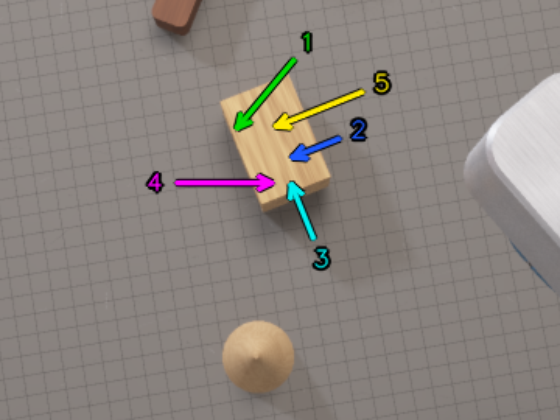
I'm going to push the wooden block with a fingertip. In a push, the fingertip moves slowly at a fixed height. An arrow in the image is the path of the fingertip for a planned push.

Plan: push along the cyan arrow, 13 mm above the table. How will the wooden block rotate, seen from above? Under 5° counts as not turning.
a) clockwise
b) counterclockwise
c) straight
c
